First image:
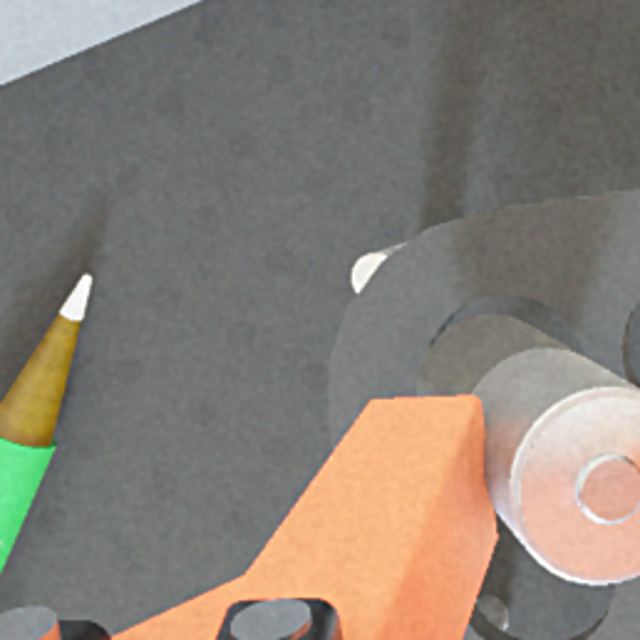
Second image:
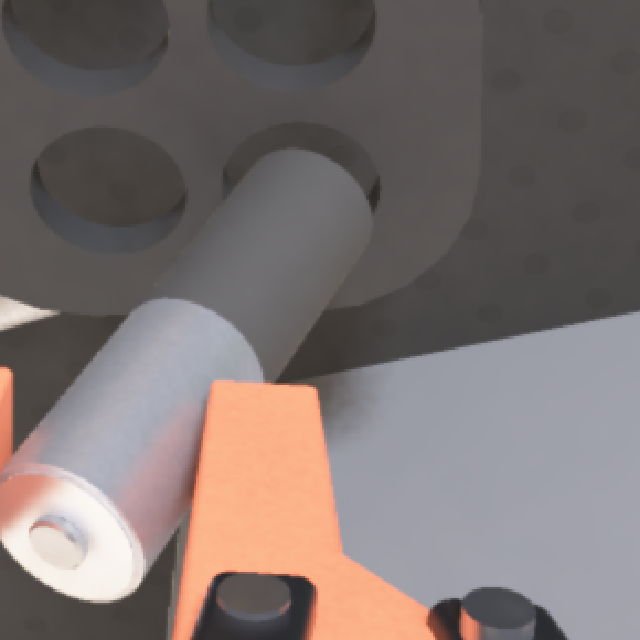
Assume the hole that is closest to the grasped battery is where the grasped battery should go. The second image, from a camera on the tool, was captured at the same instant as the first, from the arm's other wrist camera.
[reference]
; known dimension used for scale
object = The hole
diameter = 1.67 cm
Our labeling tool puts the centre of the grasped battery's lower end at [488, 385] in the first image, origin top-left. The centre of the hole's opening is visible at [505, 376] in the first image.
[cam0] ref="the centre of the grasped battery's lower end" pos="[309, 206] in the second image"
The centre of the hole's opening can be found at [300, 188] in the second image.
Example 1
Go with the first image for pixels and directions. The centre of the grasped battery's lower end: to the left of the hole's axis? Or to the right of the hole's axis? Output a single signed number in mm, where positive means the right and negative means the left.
-0.9
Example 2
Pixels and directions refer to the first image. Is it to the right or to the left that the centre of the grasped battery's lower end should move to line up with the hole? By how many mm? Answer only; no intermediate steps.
right, 0.9 mm
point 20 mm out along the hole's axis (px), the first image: [461, 412]
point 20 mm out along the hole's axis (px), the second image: [294, 311]
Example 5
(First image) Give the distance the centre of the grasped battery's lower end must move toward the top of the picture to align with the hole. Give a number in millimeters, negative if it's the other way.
+0.4
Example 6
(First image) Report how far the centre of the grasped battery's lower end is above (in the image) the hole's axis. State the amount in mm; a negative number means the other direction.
-0.4
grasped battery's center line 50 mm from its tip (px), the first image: [608, 486]
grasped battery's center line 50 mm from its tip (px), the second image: [62, 536]
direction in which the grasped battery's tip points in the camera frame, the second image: [0.41, -0.49, 0.77]
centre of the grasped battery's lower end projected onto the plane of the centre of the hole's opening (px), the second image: [309, 186]
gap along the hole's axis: 3.6 mm
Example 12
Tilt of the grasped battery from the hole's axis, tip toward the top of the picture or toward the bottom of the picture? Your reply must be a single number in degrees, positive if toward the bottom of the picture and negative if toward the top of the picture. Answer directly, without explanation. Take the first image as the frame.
+0.7
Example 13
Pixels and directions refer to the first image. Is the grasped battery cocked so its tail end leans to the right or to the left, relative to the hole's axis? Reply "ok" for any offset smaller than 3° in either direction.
right
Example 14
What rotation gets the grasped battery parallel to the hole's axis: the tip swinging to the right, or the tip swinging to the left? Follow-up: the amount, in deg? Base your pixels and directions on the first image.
right, 21.7°
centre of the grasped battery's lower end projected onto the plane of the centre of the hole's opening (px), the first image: [496, 380]
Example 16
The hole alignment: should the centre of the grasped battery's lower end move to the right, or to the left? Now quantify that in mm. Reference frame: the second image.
left, 1.0 mm
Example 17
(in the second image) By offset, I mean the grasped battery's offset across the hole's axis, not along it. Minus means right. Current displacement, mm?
-1.0 mm
